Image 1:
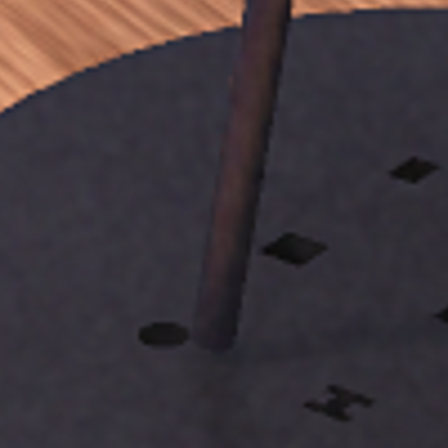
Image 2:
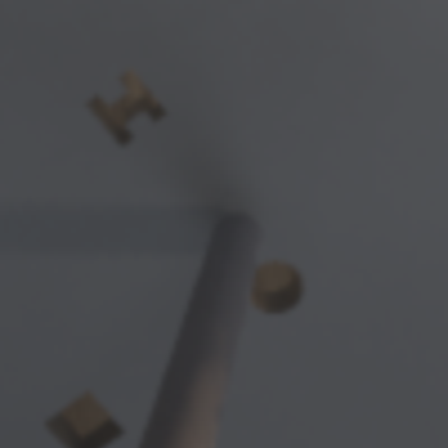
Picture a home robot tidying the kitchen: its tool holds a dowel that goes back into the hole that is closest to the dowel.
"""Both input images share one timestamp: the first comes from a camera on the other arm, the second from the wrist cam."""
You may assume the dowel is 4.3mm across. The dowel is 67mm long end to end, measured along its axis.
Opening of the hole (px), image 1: (163, 335)
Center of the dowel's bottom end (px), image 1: (212, 339)
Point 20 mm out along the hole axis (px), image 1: (163, 149)
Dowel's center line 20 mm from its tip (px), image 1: (243, 151)
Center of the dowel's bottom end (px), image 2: (237, 236)
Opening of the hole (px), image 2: (275, 287)
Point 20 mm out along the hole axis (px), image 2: (296, 374)
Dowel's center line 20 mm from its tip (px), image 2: (215, 315)
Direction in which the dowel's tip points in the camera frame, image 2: [0.14, -0.13, 0.98]
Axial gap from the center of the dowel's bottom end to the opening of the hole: 2.0 mm
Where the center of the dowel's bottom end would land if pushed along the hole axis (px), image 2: (236, 229)
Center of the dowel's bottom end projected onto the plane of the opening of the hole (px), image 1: (212, 358)
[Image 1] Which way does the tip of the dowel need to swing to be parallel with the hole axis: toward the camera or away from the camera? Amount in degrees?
Away, 1.4°
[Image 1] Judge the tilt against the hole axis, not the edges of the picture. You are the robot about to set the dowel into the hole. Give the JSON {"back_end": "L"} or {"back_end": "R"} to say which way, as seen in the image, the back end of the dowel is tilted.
{"back_end": "R"}
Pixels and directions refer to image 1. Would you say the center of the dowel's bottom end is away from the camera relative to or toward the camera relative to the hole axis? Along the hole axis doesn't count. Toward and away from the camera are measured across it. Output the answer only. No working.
Toward
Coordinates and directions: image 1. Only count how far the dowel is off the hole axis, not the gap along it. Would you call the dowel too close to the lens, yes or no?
Yes
